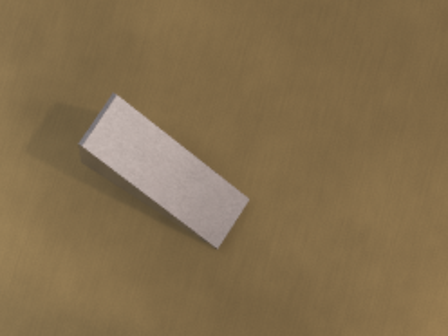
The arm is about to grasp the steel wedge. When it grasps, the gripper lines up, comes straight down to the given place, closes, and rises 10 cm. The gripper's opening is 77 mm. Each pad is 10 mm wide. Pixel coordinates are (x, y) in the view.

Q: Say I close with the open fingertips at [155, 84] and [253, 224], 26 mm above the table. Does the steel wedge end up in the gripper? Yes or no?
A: No
